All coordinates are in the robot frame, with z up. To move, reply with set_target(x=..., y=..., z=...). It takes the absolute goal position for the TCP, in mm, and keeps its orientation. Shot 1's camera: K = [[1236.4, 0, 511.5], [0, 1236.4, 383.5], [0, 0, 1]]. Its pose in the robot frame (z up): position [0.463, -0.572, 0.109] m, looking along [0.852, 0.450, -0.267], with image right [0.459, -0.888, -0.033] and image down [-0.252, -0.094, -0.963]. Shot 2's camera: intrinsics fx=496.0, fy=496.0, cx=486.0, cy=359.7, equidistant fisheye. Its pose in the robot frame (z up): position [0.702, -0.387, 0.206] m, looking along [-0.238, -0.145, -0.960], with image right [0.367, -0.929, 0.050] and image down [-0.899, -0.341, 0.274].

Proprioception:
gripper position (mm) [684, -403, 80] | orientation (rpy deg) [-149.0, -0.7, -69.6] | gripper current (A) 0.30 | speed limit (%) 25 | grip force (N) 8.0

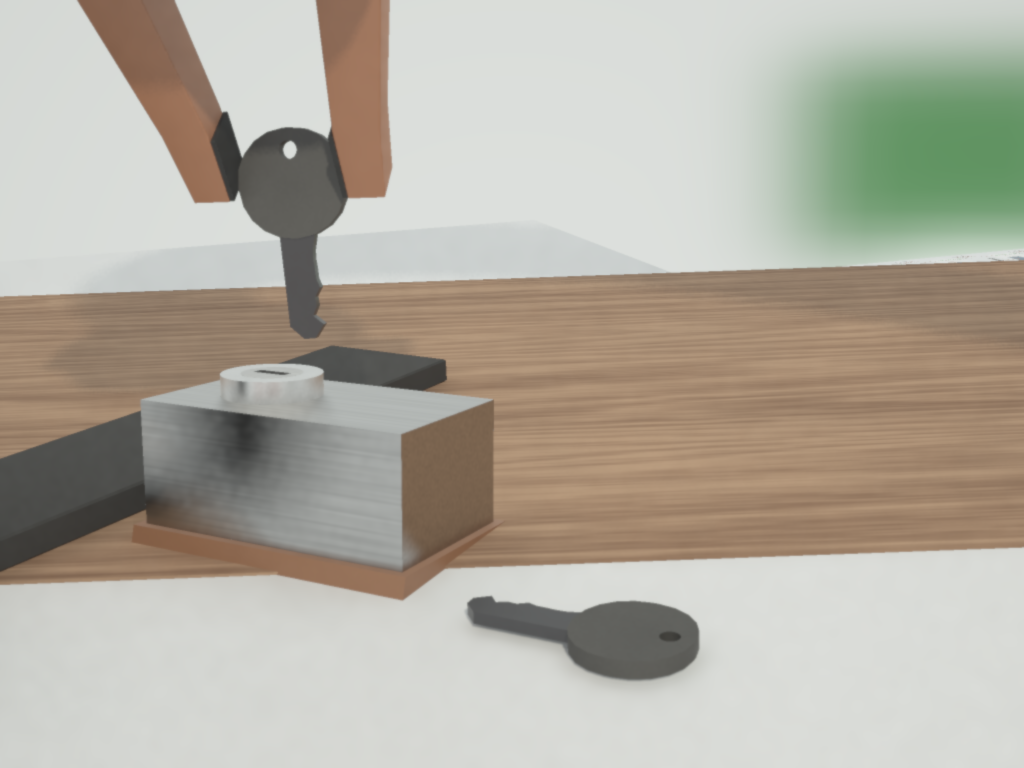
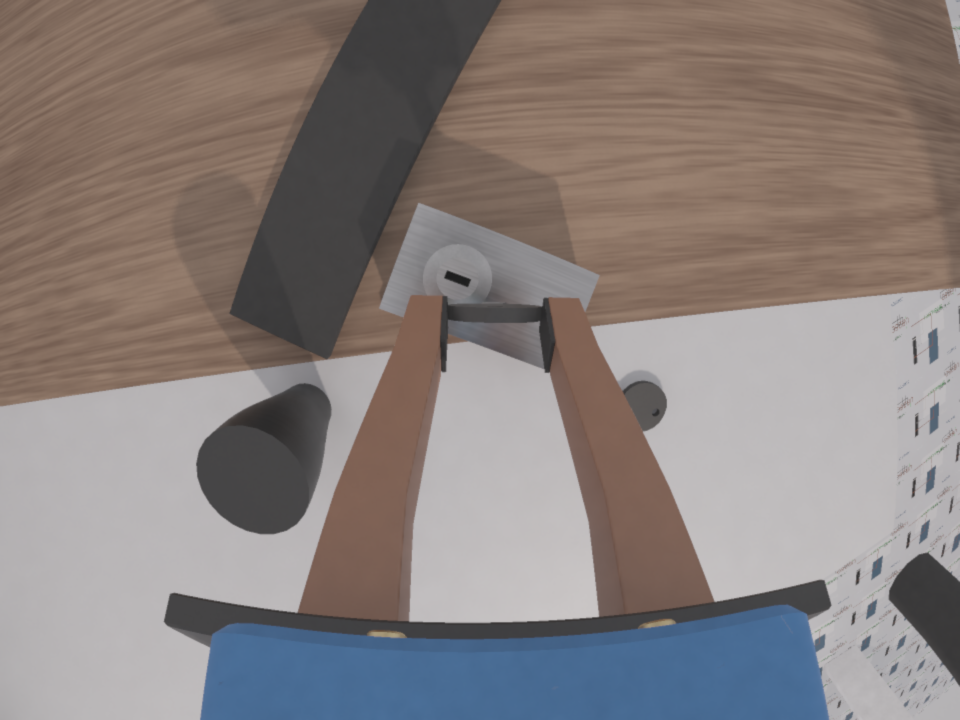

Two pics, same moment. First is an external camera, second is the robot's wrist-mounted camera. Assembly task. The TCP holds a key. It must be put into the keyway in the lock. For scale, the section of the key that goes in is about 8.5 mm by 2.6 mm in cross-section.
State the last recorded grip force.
8.0 N

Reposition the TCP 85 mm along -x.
set_target(x=599, y=-403, z=80)
